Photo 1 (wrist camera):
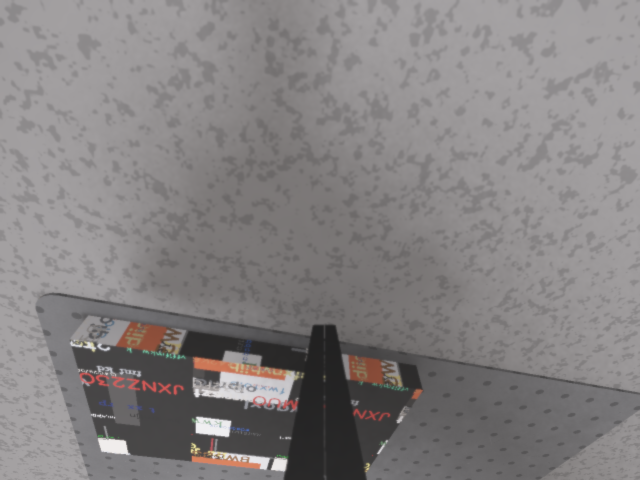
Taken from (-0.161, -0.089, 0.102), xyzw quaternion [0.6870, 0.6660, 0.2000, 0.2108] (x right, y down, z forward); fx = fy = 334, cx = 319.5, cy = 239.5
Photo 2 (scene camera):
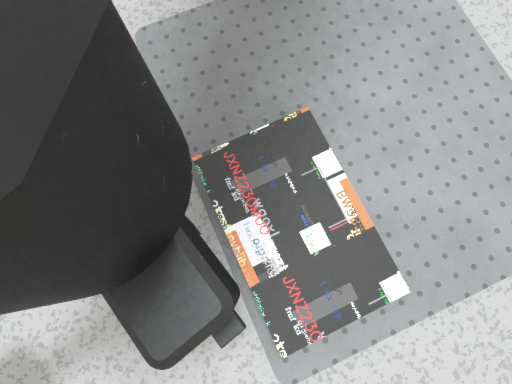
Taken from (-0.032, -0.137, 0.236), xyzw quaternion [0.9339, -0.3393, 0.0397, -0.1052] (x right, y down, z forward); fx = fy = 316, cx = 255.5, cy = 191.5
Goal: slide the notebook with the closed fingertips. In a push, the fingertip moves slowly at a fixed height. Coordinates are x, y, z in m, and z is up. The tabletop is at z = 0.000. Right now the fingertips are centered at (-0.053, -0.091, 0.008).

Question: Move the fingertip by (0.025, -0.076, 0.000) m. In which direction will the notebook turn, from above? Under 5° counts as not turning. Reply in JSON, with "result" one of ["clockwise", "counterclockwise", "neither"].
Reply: {"result": "counterclockwise"}

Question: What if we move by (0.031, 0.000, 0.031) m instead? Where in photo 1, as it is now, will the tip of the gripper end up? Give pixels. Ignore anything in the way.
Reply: (326, 447)

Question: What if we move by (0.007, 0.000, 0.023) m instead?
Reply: (325, 393)

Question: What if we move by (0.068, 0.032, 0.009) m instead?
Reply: (392, 437)
